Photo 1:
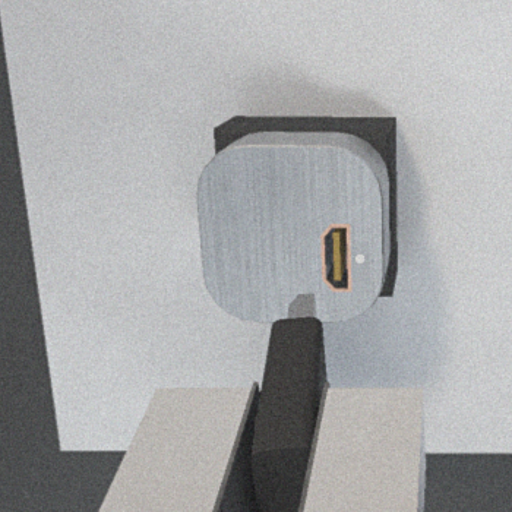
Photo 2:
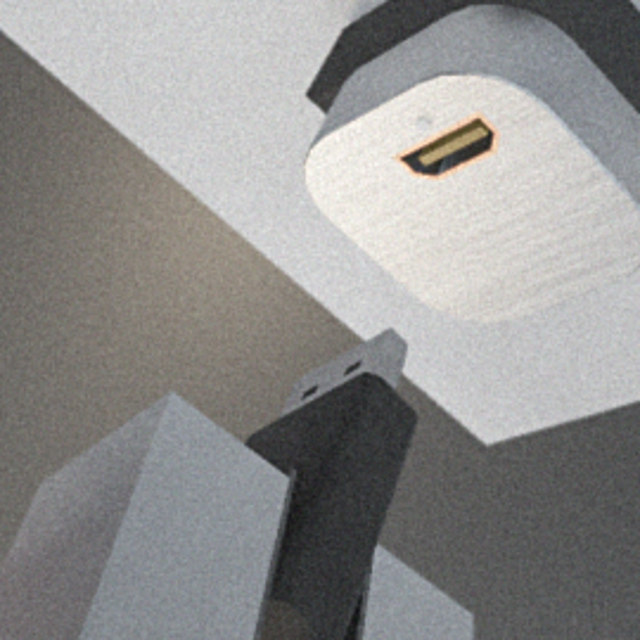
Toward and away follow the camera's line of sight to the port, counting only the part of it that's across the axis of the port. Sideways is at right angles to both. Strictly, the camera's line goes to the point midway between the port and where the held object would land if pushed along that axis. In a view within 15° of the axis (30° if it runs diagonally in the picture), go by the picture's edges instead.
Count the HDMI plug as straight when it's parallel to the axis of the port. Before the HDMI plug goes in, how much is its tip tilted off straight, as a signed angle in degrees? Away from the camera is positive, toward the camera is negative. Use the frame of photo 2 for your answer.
+14°
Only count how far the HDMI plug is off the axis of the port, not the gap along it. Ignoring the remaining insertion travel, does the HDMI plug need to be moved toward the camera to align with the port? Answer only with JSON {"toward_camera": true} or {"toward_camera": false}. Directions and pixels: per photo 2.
{"toward_camera": true}
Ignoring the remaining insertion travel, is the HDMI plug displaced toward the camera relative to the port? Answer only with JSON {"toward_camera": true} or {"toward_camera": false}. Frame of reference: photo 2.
{"toward_camera": false}
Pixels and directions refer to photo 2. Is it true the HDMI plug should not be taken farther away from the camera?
Yes
